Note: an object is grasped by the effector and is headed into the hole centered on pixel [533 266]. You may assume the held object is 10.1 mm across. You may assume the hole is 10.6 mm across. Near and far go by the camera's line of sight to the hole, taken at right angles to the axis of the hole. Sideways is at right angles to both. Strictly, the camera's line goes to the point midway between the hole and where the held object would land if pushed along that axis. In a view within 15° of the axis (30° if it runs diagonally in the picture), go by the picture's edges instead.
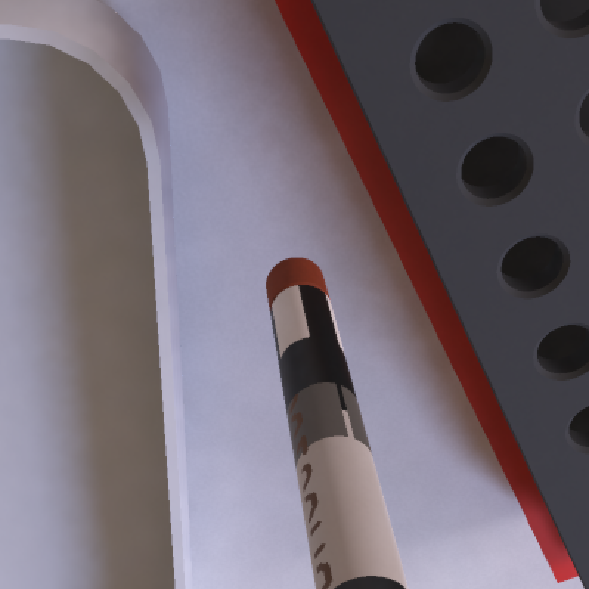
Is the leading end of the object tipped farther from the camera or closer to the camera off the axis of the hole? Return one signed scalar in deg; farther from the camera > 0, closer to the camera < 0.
-1
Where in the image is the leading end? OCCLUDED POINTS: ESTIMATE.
[294, 281]
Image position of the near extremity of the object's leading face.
[286, 261]
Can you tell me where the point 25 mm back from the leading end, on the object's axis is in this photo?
[311, 358]
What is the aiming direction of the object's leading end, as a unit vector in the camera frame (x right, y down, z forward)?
[-0.05, -0.59, 0.81]
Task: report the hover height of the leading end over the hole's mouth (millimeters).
2
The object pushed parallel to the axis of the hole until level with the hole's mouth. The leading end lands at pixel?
[293, 276]
